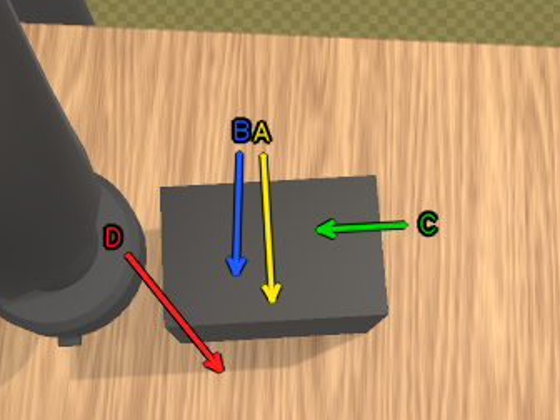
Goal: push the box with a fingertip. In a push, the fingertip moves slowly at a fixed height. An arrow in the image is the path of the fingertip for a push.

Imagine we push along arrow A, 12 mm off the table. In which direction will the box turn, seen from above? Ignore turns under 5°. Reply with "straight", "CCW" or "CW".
straight
